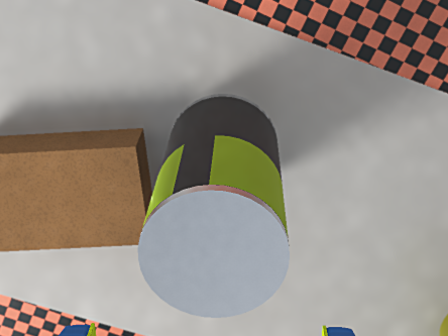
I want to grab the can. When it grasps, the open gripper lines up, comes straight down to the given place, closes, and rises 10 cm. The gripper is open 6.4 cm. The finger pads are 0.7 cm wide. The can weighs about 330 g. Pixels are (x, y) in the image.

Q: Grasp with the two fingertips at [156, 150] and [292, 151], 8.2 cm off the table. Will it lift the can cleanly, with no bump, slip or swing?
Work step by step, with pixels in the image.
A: Way in: clear.
The fingers overlap it by 4.0 cm from their tips.
They meet a corner or a slope.
That's too steep for friction to hold.
Answer: No
